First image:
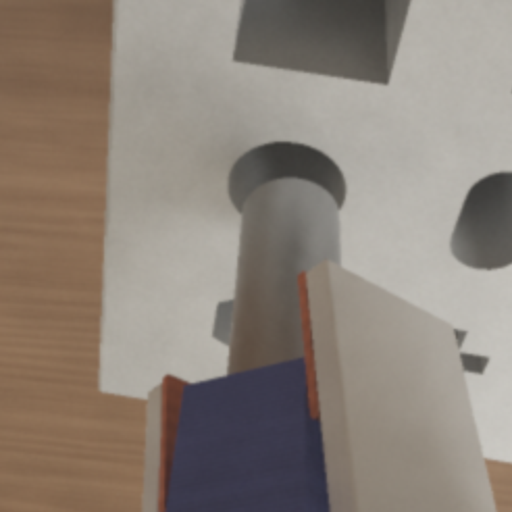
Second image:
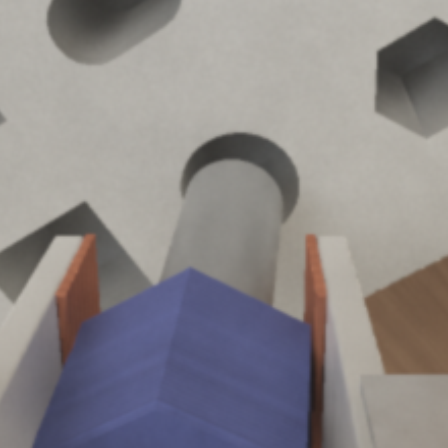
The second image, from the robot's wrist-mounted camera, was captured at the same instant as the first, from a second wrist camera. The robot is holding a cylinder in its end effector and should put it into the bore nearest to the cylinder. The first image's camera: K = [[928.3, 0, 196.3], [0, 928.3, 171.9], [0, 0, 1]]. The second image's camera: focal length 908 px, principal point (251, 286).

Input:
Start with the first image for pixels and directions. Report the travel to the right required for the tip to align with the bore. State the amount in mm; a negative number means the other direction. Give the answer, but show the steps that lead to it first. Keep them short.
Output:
Tip at (290, 217), bore at (286, 189)
Gap along the axis ≈ 6.7 mm
Pushed straight in, it lands at (293, 188)
Its miss has a component of 6.6 px to the right
Scale that way ≈ 6.65 px/mm
Offset = 6.6 / 6.65 = 1.0 mm
Answer: -1.0
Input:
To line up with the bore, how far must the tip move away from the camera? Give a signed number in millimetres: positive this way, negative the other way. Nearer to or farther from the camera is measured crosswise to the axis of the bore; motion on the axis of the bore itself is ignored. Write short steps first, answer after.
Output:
The first image: tip at (290, 217), bore at (286, 189)
The second image: tip at (233, 204), bore at (240, 188)
Let g be the gap along the axis, d the offset away from the first image's camera, and s the offset to the right in the first image
s ≈ 1.0 mm
In the first image it looks 4.1 mm out along the axis: 0.64 g + 0.77 d = 4.1
In the second image it looks 2.4 mm out along the axis: 0.44 g - 0.56 d - 0.71 s = 2.4
Solving: g = 6.7 mm, d = -0.3 mm
Answer: 0.3
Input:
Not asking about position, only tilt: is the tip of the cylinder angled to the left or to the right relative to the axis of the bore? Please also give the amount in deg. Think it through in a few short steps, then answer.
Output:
Tip at (290, 217)
30 mm back along its center line: (286, 372)
If it were straight, that would be at (275, 381)
The difference has a component of 10.1 px to the right
At about 8.38 px/mm, that's 10.1 / 8.38 = 1.2 mm
Its back end leans asin(1.2 / 30) = 2° that way, so its tip points to the left
Answer: left, 2°
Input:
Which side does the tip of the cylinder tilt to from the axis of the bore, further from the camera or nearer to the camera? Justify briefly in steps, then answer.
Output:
If it were straight, the cylinder would be seen about 42° from end-on
It's seen about 38° from end-on
Its back end leans 42 - 38 = 4° nearer to the camera, so its tip points further from the camera
Answer: further
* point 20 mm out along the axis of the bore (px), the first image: (276, 283)
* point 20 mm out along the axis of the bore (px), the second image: (238, 254)
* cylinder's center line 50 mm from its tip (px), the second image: (187, 438)
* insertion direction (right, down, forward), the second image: [0.00, -0.53, 0.85]
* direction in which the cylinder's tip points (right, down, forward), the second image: [0.07, -0.53, 0.84]
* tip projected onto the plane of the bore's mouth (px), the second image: (234, 184)
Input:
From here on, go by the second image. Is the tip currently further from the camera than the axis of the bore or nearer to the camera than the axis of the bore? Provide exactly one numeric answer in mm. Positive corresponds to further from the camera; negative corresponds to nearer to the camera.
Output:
-0.6
